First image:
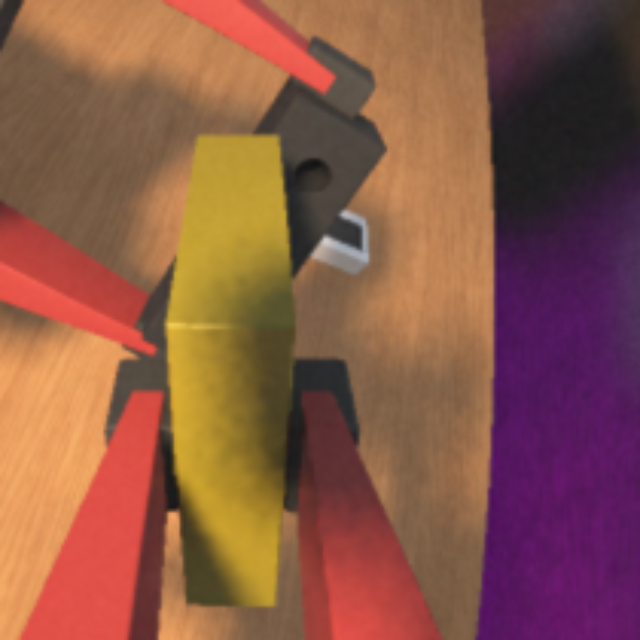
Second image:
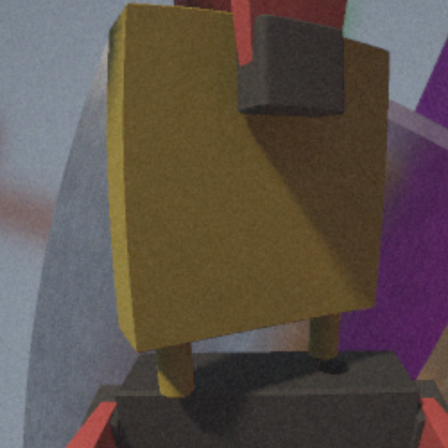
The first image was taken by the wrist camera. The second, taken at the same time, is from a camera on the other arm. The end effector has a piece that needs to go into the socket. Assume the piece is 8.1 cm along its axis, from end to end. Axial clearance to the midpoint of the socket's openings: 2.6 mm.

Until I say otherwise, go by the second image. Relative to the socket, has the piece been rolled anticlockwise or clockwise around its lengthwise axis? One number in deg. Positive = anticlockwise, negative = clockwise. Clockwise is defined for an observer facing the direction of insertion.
30
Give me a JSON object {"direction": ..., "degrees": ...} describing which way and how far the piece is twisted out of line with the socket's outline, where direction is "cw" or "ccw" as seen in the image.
{"direction": "ccw", "degrees": 30}
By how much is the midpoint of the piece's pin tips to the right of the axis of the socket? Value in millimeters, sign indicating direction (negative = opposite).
-0.1
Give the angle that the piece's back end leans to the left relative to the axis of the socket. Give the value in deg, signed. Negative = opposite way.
-1
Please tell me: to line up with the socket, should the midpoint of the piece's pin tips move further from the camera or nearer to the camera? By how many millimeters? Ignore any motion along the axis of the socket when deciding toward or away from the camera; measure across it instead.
further, 7.7 mm
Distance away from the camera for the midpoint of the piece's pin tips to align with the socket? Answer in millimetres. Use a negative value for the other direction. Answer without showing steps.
7.7
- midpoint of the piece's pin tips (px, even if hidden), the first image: (238, 235)
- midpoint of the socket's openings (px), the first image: (265, 244)
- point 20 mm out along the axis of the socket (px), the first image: (268, 287)
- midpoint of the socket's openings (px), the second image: (256, 367)
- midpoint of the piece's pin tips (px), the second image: (255, 371)
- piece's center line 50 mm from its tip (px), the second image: (257, 163)
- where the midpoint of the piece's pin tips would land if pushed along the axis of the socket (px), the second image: (255, 380)
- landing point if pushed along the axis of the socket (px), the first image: (238, 230)
